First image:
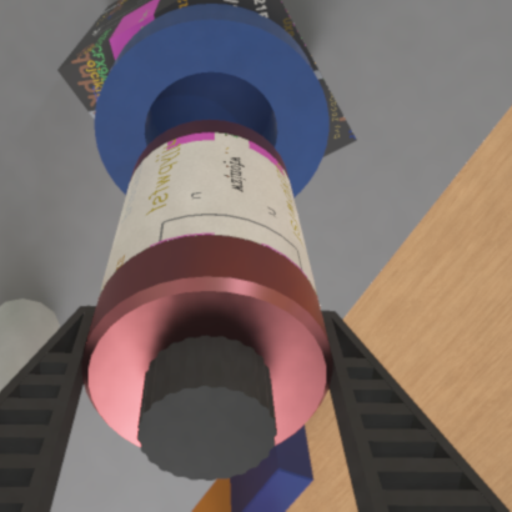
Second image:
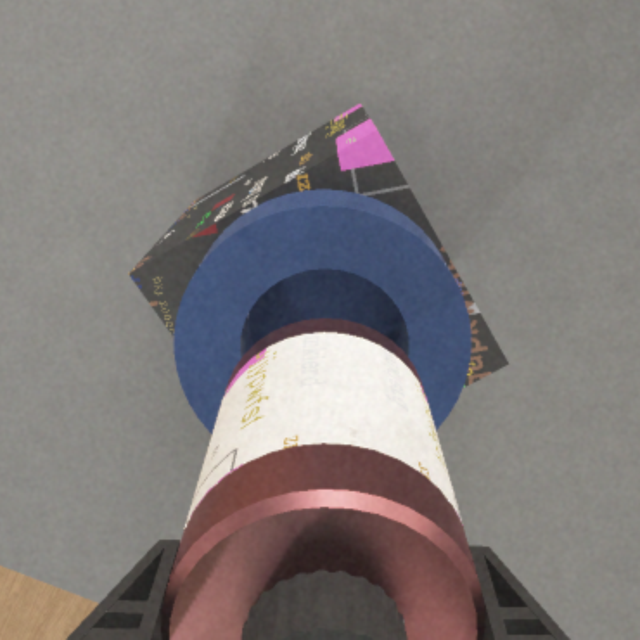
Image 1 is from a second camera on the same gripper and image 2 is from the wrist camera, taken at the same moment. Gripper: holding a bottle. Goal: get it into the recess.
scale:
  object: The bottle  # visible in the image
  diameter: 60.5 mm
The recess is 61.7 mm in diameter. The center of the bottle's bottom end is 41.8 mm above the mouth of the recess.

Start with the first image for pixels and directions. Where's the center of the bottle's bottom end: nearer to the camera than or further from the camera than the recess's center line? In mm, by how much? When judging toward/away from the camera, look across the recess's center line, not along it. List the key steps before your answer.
The first image: leading end at [210, 187], recess at [211, 133]
The second image: leading end at [325, 408], recess at [324, 349]
Let g be the gap along the axis, d the offset away from the first image's camera, and s the offset to the right in the first image
s ≈ -0.2 mm
In the first image it looks 20.5 mm out along the axis: 0.48 g + 0.88 d = 20.5
In the second image it looks 17.6 mm out along the axis: 0.43 g - 0.9 d = 17.6
Solving: g = 41.9 mm, d = 0.5 mm
=> Further, 0.5 mm

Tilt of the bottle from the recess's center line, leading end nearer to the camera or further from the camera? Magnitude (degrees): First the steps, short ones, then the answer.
Leading end at [210, 187]
50 mm back along its center line: [209, 286]
If it were straight, that would be at [209, 286]
The difference has a component of 0.0 px nearer to the camera
At about 2.66 px/mm, that's 0.0 / 2.66 = 0.0 mm
Its tail end leans asin(0.0 / 50) = 0° that way
=> 0 degrees

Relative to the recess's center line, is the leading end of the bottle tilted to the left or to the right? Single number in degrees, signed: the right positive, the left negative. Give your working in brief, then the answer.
Leading end at [210, 187]
50 mm back along its center line: [209, 286]
If it were straight, that would be at [209, 286]
The difference has a component of 0.4 px to the left
At about 3.41 px/mm, that's 0.4 / 3.41 = 0.1 mm
Its tail end leans asin(0.1 / 50) = 0° that way
=> 0
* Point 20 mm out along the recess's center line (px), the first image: [211, 156]
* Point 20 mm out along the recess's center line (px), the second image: [324, 375]
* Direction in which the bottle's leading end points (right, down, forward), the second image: [-0.03, -0.26, 0.97]
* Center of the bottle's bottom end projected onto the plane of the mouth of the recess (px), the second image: [325, 347]
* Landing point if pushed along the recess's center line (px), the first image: [210, 134]
